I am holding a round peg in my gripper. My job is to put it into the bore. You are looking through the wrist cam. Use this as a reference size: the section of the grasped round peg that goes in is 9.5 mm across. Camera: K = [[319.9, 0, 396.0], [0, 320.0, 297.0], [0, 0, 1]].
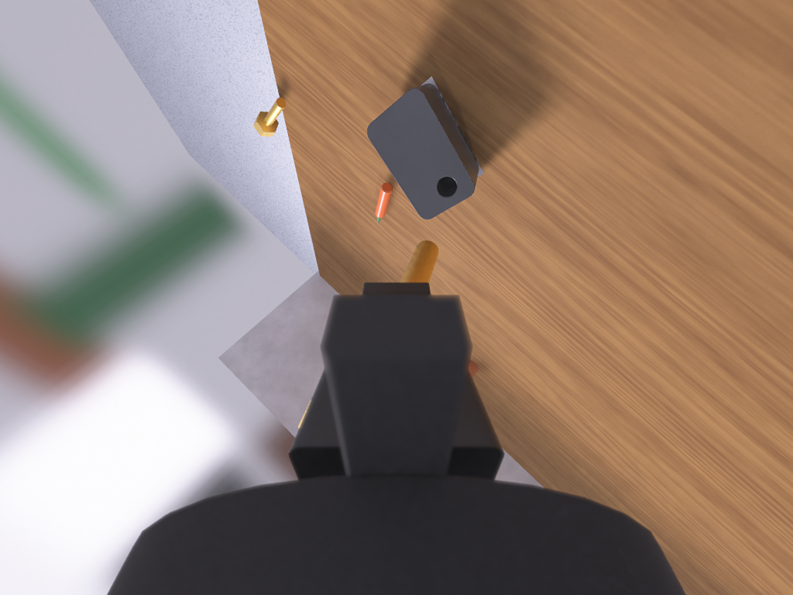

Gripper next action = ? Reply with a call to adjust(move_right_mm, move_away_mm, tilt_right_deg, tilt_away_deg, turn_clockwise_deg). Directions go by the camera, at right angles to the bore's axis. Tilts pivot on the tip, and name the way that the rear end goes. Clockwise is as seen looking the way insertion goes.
adjust(-3.3, 1.2, 0, 0, 0)
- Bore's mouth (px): [446, 187]
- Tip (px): [427, 251]
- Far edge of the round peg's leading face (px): [423, 260]
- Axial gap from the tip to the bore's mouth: 81 mm
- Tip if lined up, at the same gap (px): [418, 250]
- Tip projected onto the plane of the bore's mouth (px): [452, 187]
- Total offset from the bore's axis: 3 mm
